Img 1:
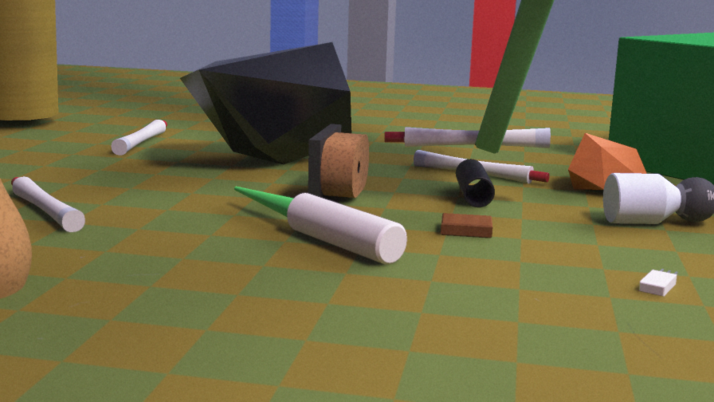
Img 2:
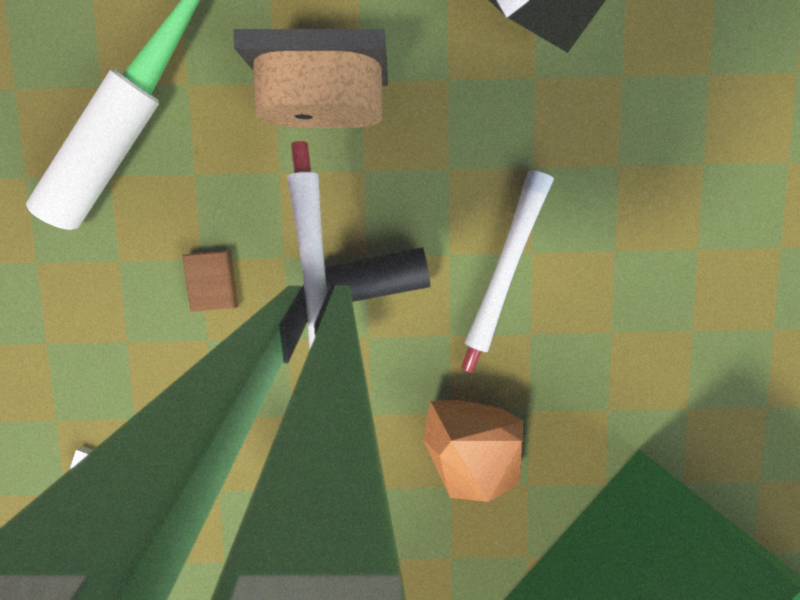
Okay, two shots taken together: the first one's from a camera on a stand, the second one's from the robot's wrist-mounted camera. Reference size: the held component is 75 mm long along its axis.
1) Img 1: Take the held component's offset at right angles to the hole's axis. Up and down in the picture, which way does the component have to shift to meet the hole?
Down
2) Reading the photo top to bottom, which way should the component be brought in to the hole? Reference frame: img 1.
Toward the bottom
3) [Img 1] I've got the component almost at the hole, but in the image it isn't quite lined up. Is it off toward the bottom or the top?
top
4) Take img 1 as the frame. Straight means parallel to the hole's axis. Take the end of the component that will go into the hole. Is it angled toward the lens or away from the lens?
Toward the lens
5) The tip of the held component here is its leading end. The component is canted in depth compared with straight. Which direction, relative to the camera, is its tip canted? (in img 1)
Toward the camera
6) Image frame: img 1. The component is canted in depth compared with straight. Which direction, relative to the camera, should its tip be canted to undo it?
Away from the camera
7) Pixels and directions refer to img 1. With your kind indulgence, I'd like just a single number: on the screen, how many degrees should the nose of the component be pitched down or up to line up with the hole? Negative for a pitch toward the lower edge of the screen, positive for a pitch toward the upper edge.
+3.6°
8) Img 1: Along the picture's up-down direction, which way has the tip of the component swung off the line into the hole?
Downward
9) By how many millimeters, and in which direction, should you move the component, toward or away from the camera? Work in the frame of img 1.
1.5 mm away from the camera
